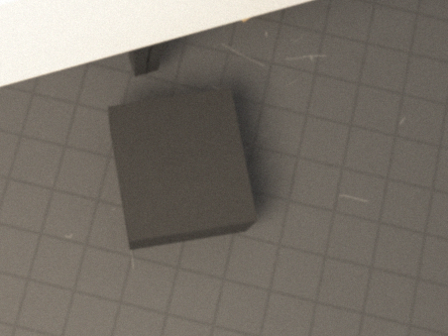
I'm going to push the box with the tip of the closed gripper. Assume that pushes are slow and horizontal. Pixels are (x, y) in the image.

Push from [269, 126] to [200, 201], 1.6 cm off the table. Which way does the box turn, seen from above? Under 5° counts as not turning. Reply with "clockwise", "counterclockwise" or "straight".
clockwise
